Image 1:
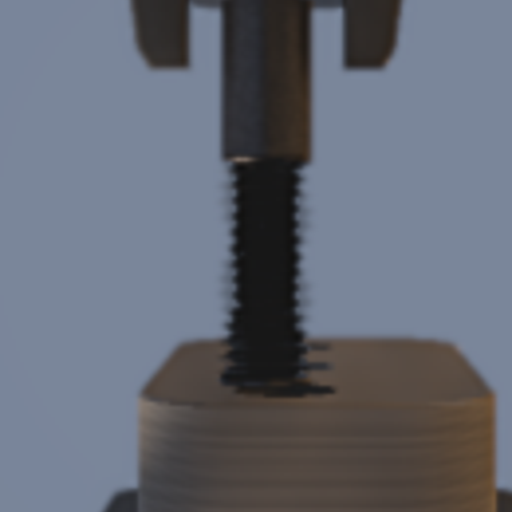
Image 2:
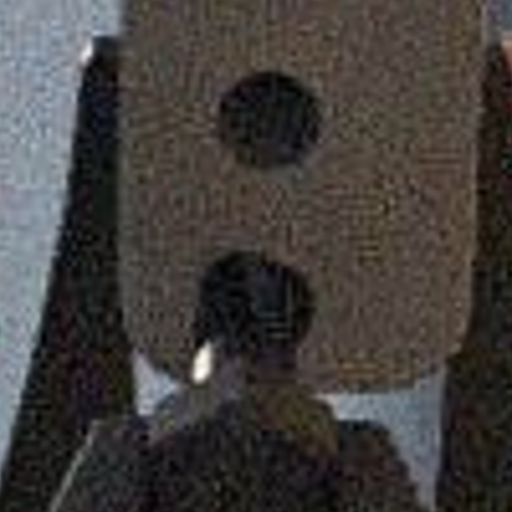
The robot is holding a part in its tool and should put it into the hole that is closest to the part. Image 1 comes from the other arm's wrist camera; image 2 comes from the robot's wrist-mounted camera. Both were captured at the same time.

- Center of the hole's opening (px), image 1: [285, 390]
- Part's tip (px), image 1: [265, 384]
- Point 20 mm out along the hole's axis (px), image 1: [285, 145]
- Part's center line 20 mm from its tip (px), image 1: [266, 142]
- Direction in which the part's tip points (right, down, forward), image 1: [-0.01, 1.00, 0.00]
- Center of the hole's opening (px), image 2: [264, 308]
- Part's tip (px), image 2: [245, 292]
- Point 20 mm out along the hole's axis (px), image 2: [264, 414]
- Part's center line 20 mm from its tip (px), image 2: [243, 386]
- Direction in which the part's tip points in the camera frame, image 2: [0.00, -0.26, 0.96]
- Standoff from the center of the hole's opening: 0 mm
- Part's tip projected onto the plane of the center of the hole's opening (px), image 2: [245, 291]
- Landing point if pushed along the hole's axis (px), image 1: [265, 387]

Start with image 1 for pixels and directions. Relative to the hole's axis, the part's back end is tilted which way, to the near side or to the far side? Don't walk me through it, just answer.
Far side

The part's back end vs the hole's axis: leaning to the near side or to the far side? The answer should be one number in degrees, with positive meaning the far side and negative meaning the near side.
2

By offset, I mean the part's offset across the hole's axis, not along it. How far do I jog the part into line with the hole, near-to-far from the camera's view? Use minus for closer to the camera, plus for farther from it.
-2 mm

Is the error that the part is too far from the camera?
Yes

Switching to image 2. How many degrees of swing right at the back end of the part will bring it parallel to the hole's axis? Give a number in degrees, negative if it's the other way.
0

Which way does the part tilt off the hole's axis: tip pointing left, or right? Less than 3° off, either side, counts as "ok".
ok
